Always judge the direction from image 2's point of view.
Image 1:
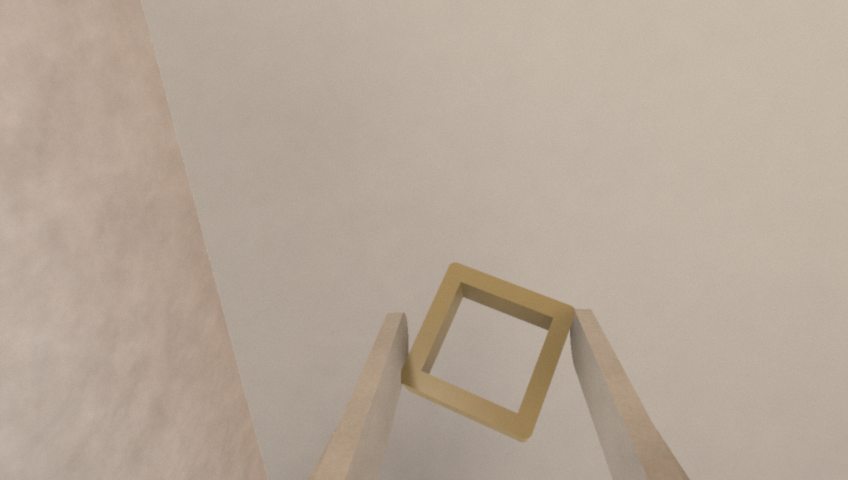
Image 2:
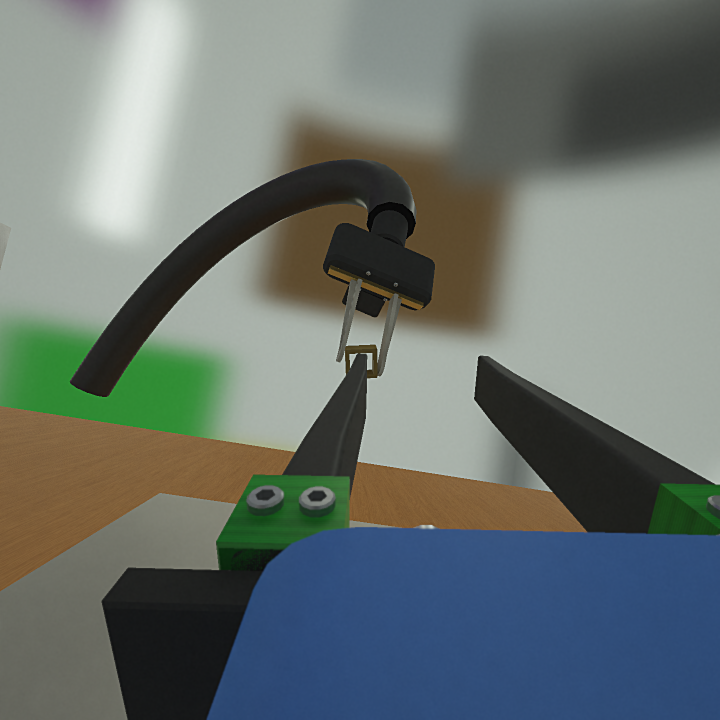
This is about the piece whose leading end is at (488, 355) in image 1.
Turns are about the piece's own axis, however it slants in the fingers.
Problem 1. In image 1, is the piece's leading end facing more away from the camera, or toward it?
Away
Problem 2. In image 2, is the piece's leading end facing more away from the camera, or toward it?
Toward
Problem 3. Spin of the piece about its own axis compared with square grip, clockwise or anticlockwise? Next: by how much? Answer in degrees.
Anticlockwise, 24°
